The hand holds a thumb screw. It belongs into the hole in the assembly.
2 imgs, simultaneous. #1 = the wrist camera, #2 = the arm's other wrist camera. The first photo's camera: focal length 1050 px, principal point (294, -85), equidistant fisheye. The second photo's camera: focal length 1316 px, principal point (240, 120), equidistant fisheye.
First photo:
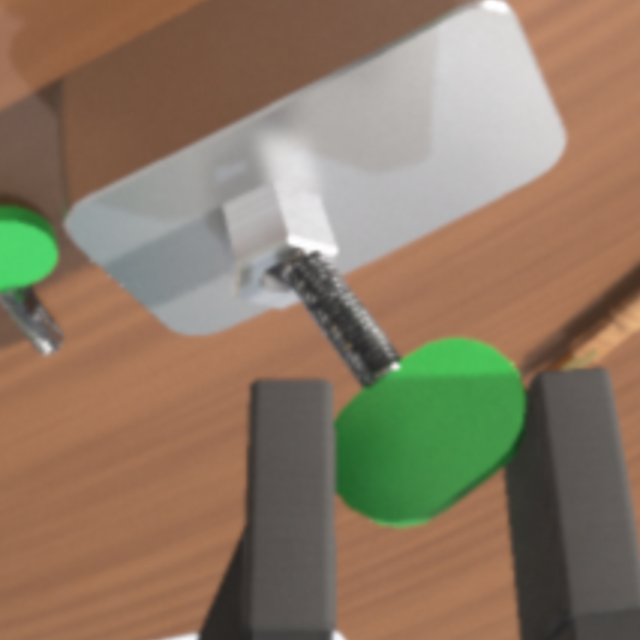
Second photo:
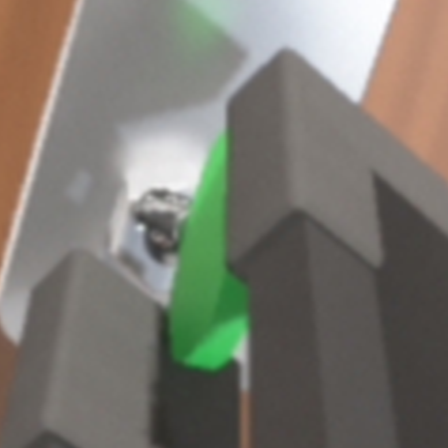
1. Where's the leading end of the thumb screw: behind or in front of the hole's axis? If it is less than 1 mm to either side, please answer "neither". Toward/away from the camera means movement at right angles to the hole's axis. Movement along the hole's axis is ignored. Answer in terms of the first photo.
In front
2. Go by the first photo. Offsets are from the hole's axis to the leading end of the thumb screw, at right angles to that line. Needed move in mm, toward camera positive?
-2.9 mm
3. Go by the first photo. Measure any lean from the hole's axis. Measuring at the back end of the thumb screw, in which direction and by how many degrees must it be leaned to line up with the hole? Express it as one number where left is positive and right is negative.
+16°
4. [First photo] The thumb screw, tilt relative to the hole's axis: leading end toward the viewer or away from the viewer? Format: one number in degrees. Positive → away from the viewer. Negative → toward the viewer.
-3
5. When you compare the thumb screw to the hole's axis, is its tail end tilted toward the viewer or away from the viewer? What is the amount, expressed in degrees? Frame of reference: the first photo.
3° away
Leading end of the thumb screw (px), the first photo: (303, 263)
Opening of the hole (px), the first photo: (285, 276)
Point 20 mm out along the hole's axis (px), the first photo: (331, 437)
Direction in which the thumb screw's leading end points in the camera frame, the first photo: [-0.48, -0.48, 0.73]
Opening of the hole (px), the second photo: (171, 240)
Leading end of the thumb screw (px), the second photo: (158, 211)
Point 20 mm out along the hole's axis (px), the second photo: (181, 321)
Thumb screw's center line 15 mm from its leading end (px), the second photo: (197, 231)
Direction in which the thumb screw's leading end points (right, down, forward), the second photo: [-0.28, -0.05, 0.96]
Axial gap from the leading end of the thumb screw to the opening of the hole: 1.1 mm
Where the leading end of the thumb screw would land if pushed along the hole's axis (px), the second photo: (157, 208)
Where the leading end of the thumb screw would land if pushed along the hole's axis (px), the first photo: (300, 255)
